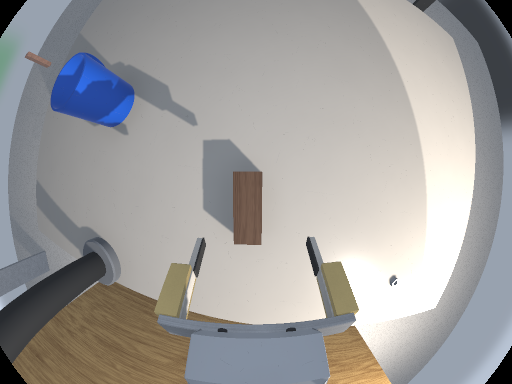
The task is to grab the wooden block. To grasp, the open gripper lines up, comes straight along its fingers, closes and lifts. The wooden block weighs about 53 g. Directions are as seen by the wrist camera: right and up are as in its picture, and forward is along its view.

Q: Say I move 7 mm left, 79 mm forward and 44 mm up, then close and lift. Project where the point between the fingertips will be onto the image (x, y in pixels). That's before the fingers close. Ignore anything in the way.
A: (250, 189)

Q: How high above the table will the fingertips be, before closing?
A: 10 mm

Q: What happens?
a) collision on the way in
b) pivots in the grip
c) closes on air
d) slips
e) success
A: e

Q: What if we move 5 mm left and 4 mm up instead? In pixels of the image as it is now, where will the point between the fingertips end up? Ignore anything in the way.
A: (249, 237)

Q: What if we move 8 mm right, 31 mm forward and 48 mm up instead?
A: (264, 184)

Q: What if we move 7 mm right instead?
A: (264, 241)

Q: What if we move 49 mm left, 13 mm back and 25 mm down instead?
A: (195, 273)
